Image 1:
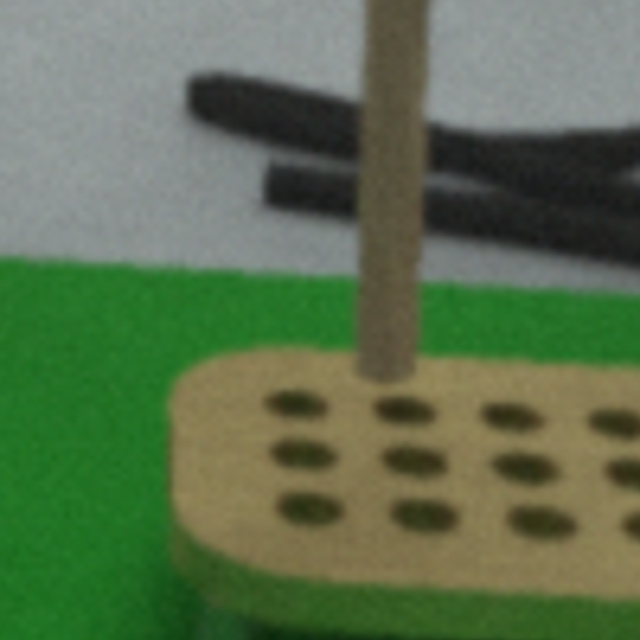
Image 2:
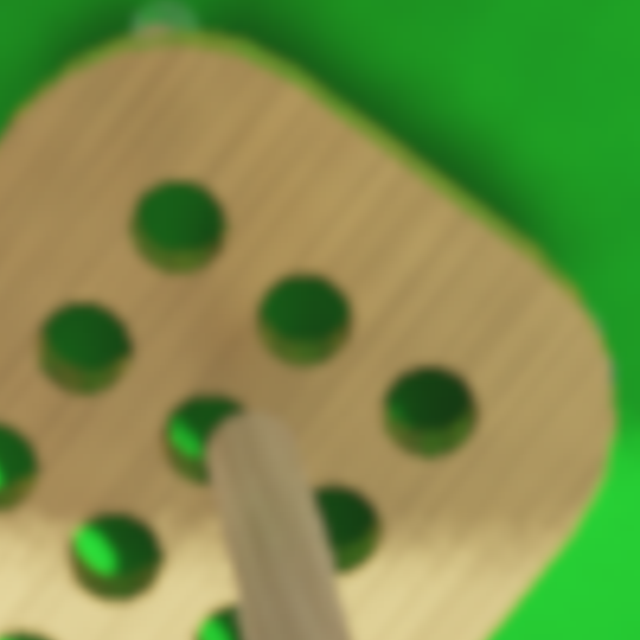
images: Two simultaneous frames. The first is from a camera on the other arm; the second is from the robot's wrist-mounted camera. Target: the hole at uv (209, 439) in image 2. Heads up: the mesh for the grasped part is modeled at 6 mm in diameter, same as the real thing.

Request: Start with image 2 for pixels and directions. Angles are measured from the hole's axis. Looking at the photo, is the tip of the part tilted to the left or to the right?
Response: To the left.
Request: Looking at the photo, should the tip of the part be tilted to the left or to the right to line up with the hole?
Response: To the right.
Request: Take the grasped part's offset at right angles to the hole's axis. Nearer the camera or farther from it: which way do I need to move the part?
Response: Farther from it.
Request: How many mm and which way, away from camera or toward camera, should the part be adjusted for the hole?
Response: 2.6 mm away from the camera.
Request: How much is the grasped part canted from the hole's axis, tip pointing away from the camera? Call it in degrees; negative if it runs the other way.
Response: 1
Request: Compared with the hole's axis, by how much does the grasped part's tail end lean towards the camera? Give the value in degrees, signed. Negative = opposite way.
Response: 1
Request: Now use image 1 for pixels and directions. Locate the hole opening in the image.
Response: x=414, y=461
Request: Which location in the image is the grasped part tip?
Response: x=385, y=373
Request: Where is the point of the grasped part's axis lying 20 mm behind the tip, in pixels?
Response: x=392, y=172
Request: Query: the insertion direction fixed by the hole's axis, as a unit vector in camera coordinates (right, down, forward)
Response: [-0.04, 0.87, 0.49]
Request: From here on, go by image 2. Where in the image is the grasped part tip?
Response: x=252, y=454
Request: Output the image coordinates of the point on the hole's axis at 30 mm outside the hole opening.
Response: x=185, y=618
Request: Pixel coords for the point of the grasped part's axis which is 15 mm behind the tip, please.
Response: x=274, y=540
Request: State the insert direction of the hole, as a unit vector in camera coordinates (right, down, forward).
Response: [0.00, -0.15, 0.99]
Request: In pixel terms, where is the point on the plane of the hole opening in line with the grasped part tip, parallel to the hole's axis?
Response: x=256, y=409
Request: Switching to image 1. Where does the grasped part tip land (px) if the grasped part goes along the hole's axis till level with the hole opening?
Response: x=375, y=453
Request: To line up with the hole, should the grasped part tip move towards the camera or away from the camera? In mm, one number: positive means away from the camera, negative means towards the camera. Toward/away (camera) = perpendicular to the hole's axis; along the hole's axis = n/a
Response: -0.7
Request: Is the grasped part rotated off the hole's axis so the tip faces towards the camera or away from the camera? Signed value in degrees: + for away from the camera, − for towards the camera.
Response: -5
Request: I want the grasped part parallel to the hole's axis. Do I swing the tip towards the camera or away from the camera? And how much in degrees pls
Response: 5° away
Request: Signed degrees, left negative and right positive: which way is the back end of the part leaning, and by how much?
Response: -5°
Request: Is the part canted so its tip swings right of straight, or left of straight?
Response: Right
